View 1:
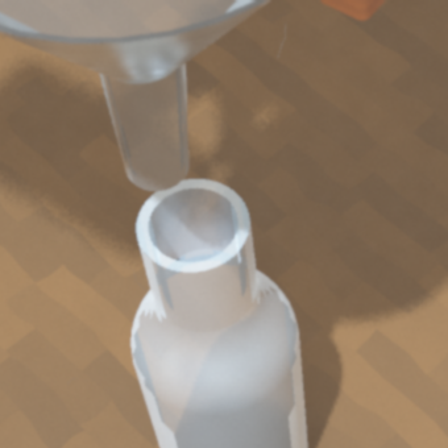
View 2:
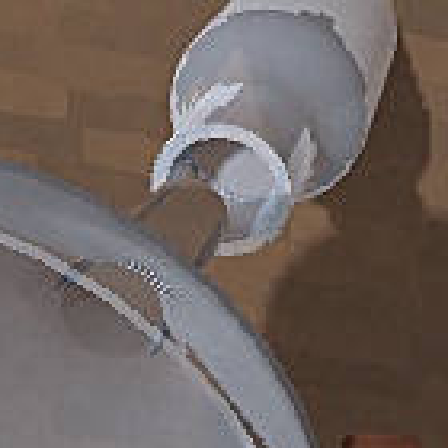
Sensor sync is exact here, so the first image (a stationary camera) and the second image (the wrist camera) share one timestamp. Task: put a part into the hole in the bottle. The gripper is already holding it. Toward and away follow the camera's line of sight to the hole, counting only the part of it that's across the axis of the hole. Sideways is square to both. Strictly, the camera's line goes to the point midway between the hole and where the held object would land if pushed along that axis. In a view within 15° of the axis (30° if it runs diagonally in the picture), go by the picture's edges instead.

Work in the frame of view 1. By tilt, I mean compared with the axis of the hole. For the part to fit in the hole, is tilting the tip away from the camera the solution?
No
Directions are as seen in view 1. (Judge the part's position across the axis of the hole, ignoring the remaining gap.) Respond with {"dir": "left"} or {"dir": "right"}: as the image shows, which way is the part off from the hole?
{"dir": "left"}
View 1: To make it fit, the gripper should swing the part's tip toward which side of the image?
Right
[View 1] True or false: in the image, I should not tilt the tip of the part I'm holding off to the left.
True
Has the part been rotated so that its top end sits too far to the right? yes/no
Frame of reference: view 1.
yes
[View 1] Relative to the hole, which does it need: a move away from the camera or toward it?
away
